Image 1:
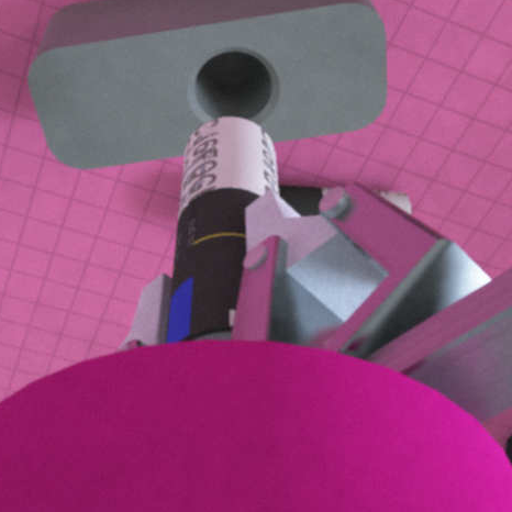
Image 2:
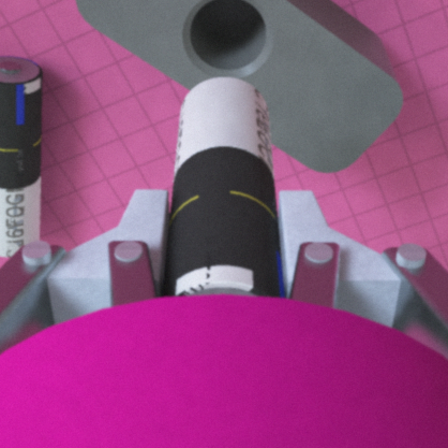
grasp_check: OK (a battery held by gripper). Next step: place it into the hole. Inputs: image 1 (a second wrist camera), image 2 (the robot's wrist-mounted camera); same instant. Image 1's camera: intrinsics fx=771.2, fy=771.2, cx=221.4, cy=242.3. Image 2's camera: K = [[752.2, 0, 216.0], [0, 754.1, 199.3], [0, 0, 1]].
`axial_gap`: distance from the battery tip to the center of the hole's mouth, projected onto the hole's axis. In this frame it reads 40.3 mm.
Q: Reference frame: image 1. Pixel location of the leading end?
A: (229, 157)
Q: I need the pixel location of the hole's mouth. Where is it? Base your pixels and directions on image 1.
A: (233, 91)
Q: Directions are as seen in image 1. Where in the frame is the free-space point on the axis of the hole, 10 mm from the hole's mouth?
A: (235, 107)
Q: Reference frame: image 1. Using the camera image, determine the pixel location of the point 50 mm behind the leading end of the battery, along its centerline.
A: (229, 295)
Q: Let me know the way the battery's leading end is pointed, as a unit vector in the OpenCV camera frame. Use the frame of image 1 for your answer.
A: [0.01, -0.59, 0.81]
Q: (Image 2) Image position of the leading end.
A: (224, 116)
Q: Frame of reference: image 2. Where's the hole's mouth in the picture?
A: (228, 37)
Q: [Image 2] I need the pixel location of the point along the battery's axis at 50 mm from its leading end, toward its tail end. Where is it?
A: (223, 251)
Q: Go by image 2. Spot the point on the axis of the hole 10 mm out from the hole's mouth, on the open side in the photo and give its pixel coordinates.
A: (227, 51)
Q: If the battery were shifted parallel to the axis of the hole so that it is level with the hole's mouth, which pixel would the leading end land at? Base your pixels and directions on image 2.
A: (227, 49)
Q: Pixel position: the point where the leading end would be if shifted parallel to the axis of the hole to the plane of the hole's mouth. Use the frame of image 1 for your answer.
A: (224, 82)
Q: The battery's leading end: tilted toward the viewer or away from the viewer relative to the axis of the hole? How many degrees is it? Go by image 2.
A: Toward, 2 deg
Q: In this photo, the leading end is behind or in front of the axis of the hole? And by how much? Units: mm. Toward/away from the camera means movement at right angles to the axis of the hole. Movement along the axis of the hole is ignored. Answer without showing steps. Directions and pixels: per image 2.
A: Behind, 3.6 mm
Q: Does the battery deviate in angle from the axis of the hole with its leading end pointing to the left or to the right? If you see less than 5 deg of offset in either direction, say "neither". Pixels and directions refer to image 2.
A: neither
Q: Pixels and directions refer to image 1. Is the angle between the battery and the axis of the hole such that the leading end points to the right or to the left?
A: Right
